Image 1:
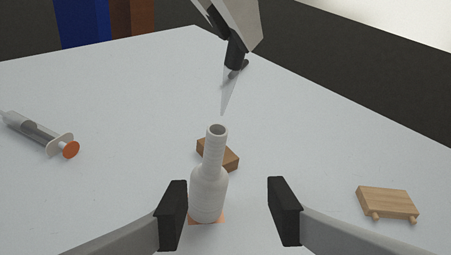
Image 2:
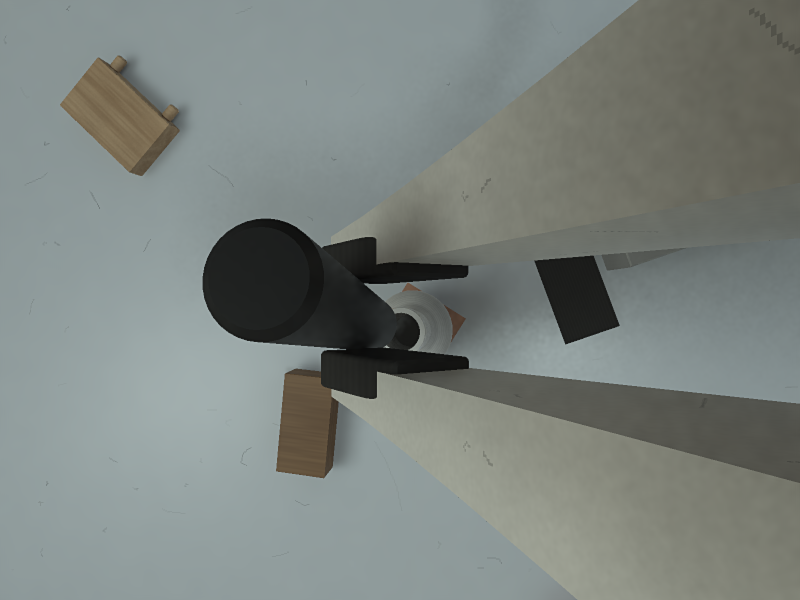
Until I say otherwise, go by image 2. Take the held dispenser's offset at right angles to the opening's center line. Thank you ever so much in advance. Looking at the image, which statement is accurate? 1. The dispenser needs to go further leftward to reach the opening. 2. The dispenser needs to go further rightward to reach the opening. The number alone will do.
2

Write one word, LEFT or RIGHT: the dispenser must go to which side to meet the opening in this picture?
RIGHT

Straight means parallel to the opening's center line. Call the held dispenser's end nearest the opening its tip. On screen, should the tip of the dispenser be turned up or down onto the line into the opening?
up

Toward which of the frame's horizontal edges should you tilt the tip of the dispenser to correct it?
Toward the top edge

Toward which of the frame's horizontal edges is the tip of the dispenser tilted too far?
Toward the bottom edge
